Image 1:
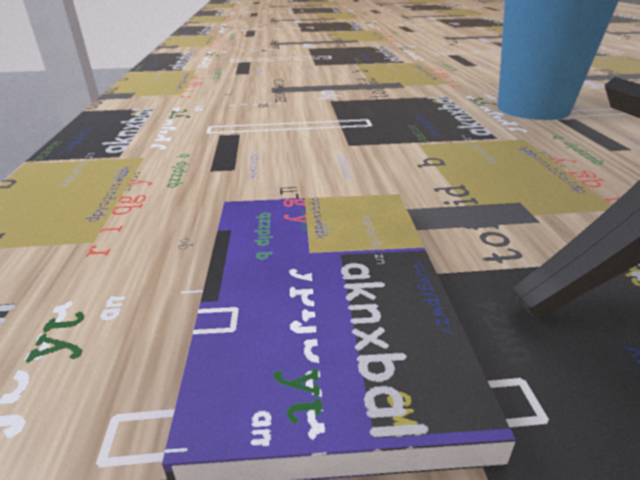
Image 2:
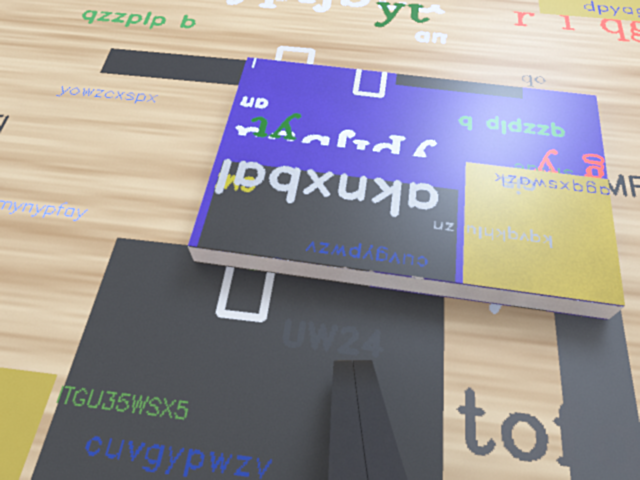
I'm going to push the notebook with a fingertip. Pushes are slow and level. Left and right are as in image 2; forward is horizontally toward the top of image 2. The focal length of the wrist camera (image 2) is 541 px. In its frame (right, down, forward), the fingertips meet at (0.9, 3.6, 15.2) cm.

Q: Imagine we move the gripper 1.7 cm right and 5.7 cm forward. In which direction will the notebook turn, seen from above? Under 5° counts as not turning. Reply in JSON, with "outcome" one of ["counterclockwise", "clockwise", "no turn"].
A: {"outcome": "no turn"}
